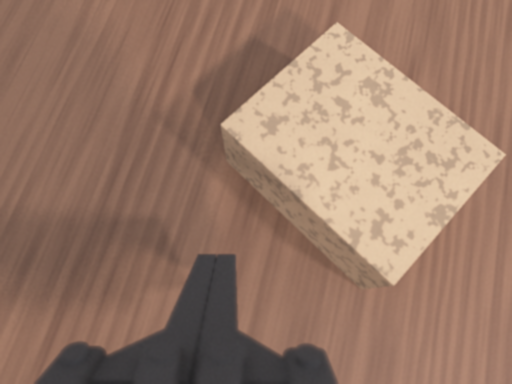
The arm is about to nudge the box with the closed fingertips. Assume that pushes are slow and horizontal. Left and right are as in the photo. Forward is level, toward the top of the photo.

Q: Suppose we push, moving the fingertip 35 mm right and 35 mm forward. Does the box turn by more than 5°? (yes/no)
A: no
